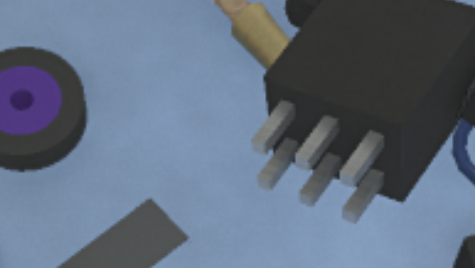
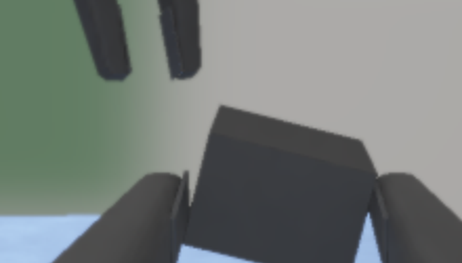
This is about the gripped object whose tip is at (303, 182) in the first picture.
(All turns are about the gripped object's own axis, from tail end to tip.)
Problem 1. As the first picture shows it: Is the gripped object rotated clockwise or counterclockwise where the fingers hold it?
counterclockwise

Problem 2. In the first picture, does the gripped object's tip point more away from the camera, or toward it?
toward
